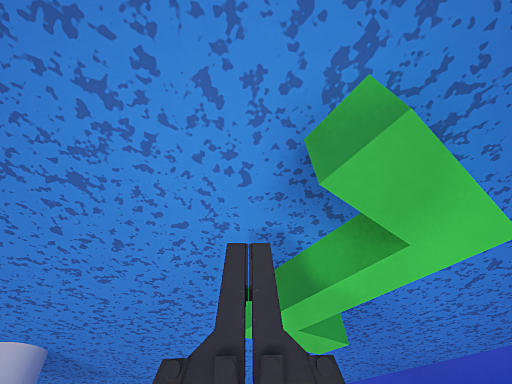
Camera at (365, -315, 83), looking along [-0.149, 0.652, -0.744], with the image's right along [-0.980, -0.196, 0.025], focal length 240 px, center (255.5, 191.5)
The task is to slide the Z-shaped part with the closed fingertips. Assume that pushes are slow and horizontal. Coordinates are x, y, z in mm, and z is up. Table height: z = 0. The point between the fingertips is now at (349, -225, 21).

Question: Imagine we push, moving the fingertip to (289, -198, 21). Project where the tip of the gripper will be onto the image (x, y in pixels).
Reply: (346, 290)

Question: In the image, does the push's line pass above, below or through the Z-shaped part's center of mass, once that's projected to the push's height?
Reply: Through it

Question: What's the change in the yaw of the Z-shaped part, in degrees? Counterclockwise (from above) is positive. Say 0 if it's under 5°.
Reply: 0

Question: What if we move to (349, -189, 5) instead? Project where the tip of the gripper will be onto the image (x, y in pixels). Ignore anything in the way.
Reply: (237, 263)

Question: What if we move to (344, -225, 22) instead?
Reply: (259, 255)

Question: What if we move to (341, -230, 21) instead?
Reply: (269, 248)

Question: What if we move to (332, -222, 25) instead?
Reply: (285, 267)

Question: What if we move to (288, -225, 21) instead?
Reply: (373, 264)

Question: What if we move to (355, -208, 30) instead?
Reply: (229, 288)
